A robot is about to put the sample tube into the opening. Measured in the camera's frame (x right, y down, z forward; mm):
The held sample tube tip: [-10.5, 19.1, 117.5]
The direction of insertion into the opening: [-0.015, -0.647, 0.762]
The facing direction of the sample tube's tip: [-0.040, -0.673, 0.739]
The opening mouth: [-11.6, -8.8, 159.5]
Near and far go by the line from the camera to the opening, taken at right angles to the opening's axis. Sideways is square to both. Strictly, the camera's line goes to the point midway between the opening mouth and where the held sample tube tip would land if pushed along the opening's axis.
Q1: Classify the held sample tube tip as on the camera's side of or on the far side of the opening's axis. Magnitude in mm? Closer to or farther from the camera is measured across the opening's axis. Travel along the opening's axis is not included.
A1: Camera's side, 5.9 mm
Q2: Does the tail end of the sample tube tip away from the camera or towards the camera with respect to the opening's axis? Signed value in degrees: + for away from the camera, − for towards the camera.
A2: 2
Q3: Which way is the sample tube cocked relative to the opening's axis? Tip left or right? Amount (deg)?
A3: Left, 2°
